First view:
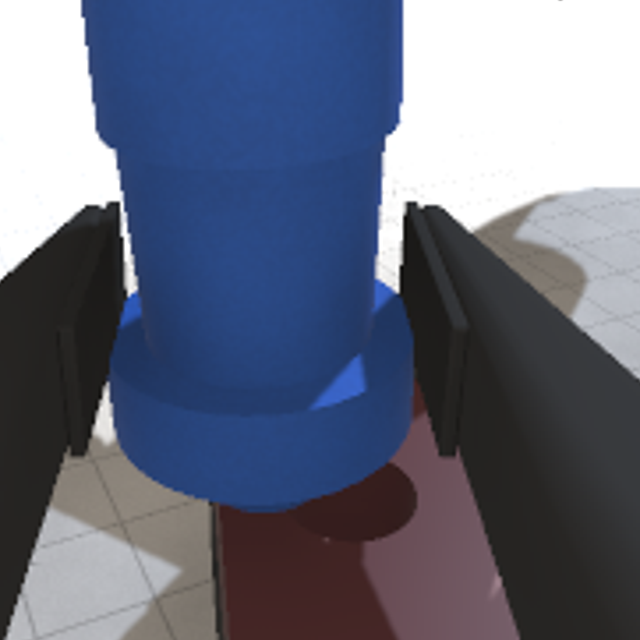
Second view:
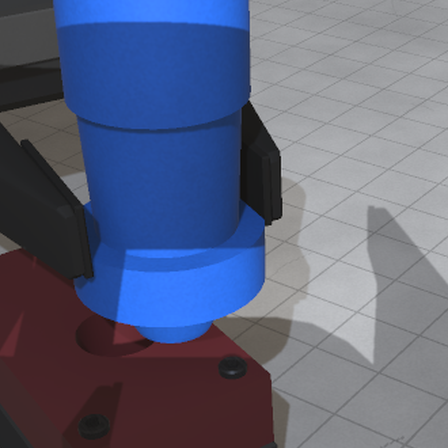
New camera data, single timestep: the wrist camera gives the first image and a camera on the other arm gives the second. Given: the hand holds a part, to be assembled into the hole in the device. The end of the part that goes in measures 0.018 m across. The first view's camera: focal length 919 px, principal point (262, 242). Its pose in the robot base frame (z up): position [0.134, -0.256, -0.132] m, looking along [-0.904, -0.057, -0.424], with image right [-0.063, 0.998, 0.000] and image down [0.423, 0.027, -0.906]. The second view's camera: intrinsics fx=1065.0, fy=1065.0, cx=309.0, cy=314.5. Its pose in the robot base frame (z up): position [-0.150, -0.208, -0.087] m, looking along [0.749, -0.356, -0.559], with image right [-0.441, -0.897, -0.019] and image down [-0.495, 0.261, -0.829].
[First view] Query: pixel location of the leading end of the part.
(265, 472)
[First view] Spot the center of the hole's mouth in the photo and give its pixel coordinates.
(348, 493)
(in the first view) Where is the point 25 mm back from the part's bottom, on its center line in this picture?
(258, 315)
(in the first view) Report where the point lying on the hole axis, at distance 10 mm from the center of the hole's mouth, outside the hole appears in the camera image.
(351, 432)
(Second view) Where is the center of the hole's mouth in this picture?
(118, 331)
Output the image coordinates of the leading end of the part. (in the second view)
(173, 322)
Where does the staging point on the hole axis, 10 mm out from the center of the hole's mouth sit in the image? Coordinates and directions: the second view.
(113, 291)
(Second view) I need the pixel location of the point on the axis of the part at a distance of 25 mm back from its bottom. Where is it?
(166, 217)
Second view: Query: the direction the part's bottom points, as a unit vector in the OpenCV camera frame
[-0.01, 0.84, 0.54]
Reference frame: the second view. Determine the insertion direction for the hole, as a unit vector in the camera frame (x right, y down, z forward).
[0.02, 0.83, 0.56]
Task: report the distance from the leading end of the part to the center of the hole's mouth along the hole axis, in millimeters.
0.5
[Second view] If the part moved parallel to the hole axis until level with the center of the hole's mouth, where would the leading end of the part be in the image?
(174, 323)
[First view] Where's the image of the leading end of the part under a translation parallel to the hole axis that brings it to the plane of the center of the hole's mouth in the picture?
(265, 475)
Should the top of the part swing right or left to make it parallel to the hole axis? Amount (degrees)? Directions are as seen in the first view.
2 degrees right
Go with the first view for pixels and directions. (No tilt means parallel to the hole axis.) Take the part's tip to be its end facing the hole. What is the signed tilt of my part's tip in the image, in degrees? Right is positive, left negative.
2°
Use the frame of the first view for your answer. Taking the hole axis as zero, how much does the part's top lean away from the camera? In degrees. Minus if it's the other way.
0
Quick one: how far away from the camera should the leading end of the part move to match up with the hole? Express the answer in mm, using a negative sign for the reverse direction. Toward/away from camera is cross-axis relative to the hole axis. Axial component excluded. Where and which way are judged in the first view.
-3.0
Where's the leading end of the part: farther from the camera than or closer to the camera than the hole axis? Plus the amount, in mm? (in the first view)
3.0 mm farther
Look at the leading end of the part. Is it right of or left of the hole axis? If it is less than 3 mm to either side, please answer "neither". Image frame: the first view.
left
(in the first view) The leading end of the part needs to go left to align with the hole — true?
no
